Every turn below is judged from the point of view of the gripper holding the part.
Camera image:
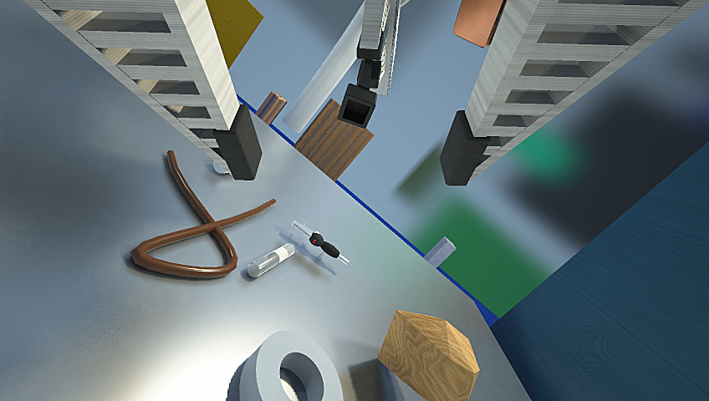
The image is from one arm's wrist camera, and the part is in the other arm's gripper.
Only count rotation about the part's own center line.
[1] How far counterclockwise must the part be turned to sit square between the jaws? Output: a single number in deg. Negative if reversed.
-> -18
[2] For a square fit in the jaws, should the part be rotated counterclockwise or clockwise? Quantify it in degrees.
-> clockwise, 18°
